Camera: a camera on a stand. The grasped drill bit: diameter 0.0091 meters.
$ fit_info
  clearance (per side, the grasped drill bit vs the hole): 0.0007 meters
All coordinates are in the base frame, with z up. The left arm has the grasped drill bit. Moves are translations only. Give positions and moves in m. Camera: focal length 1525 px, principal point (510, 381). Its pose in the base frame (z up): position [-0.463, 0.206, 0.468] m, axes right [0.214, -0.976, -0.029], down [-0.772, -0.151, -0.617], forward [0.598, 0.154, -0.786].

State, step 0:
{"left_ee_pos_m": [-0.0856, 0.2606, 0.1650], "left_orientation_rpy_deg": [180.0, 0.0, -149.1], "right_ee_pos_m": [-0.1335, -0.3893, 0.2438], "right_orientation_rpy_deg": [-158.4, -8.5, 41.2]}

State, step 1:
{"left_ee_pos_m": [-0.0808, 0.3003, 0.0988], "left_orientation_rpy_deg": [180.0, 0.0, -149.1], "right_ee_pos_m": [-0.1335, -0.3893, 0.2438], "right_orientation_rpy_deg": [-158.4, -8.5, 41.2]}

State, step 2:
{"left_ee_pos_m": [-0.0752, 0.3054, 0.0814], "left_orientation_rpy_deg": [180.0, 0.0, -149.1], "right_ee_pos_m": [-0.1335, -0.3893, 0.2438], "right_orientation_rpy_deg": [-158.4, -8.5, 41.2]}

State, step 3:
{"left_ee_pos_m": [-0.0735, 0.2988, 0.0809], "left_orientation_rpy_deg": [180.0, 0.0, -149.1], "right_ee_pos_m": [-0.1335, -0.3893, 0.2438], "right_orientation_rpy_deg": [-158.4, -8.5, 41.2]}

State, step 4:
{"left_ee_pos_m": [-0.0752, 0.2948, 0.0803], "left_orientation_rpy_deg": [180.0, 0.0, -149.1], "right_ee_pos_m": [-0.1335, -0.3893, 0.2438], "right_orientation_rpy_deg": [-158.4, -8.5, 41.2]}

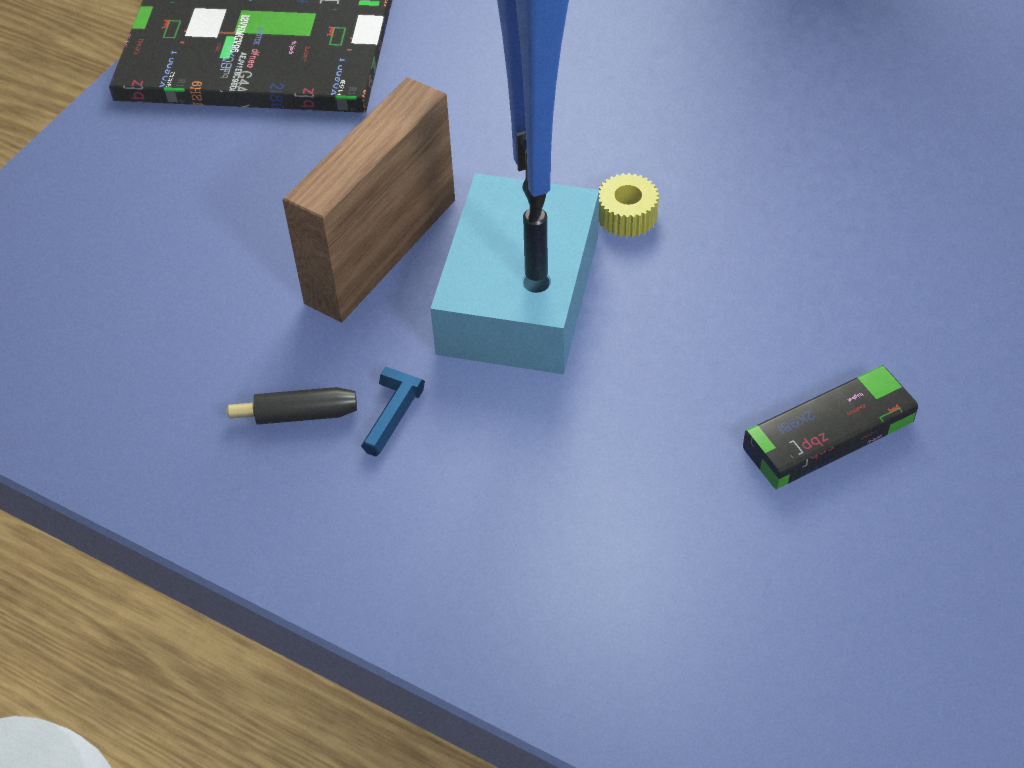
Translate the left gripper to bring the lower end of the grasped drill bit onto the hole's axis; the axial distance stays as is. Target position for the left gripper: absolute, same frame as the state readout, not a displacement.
[-0.0753, 0.2949, 0.0803]
